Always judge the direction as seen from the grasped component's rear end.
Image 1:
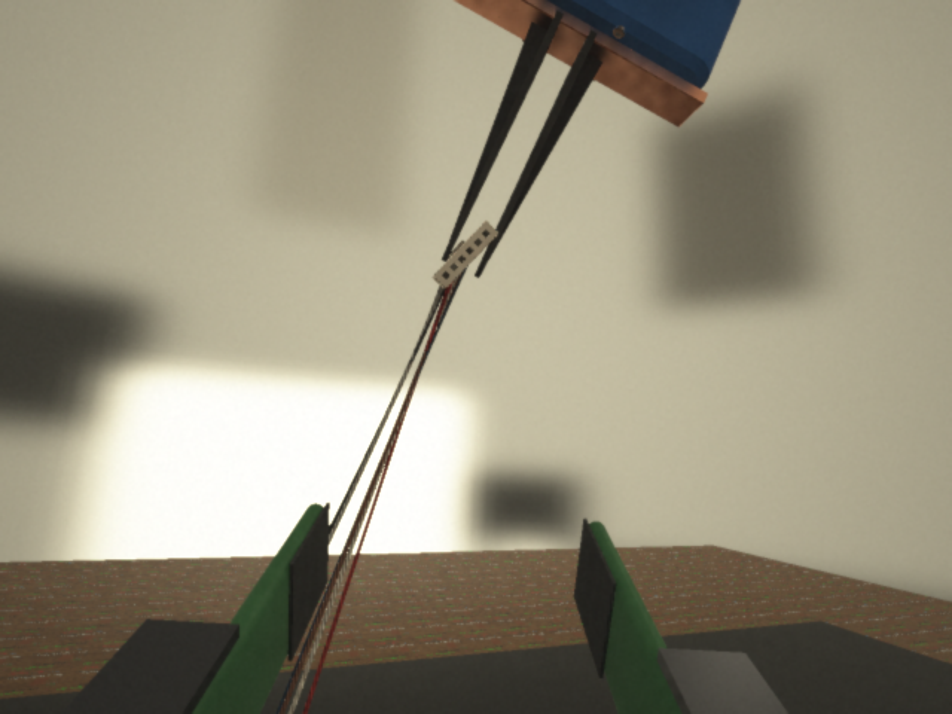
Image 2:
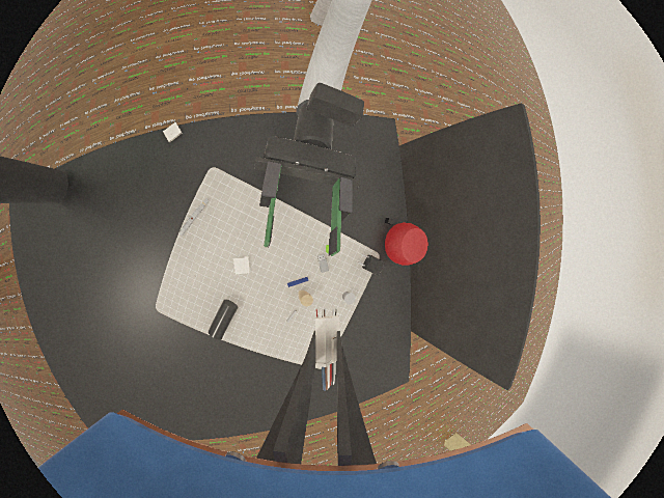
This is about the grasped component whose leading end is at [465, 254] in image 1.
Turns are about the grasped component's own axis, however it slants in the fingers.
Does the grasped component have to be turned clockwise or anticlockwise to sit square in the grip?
clockwise
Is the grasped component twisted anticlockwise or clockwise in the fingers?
anticlockwise
